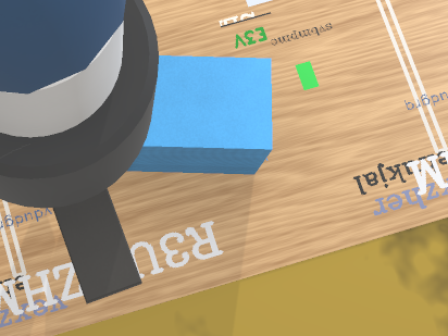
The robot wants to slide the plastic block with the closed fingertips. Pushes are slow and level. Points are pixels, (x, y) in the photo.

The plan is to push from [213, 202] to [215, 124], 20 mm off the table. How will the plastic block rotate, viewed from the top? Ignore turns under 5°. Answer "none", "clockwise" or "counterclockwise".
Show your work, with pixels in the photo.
In the photo, it goes mostly up.
The center of mass is at [184, 117].
The push's line passes right of the center of mass.
Pushing up, right of the center of mass, turns it counterclockwise.
Answer: counterclockwise
